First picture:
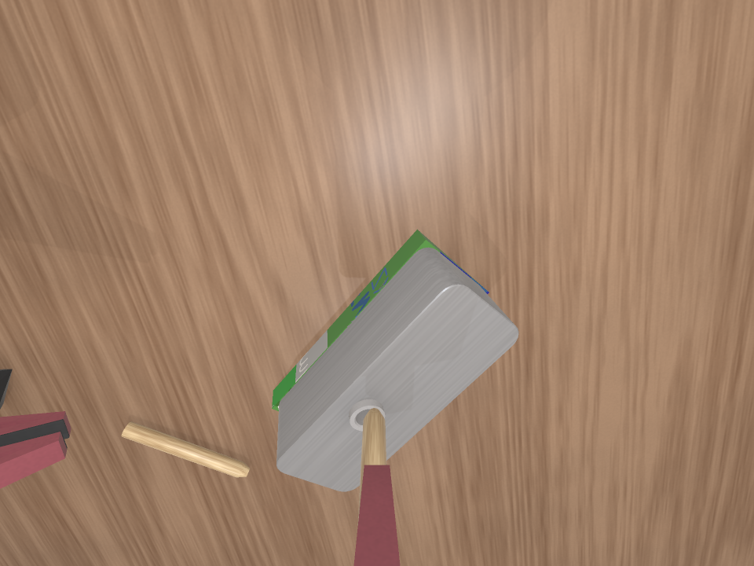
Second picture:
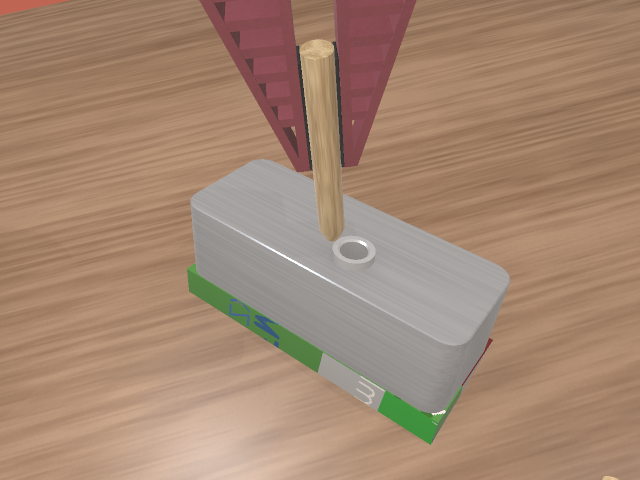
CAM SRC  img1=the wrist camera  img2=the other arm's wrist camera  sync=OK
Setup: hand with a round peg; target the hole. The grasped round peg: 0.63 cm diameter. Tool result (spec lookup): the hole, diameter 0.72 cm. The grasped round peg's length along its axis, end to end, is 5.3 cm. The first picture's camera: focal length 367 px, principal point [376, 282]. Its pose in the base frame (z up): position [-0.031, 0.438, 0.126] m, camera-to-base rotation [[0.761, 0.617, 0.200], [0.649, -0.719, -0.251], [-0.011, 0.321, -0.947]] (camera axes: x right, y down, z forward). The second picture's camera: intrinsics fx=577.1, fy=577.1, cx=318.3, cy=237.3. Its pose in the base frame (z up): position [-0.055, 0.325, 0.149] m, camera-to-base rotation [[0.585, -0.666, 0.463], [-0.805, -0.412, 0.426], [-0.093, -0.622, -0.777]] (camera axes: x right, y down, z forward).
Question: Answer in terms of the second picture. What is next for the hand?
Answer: Tilt the round peg's rear end 7 degrees right and 13 degrees away from the camera, pivoting on its tip. Move the round peg 6 mm right. Then push it straight in.
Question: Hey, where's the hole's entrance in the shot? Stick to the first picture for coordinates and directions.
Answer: [367, 418]
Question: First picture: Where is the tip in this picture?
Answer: [374, 412]
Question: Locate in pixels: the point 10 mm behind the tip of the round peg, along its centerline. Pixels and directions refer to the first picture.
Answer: [374, 438]
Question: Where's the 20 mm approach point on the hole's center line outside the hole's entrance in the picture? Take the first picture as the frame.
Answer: [381, 479]
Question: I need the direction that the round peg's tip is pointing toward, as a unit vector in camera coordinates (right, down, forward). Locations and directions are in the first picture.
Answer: [0.00, -0.34, 0.94]
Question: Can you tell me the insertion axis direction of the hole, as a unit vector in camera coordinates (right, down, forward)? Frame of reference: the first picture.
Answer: [-0.20, -0.48, 0.86]
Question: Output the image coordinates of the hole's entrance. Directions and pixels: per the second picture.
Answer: [354, 249]
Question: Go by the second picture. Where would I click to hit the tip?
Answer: [332, 236]
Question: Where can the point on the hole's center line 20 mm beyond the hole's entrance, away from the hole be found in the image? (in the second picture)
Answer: [363, 182]
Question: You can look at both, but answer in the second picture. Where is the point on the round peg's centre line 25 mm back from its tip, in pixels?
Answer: [326, 162]
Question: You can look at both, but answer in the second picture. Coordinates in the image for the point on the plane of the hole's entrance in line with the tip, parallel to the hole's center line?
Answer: [331, 245]
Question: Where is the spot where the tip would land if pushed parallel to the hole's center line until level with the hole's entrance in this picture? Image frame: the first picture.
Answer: [372, 404]
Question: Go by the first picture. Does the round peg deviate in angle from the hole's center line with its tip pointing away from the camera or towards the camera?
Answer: away
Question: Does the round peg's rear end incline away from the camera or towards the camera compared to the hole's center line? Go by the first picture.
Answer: towards
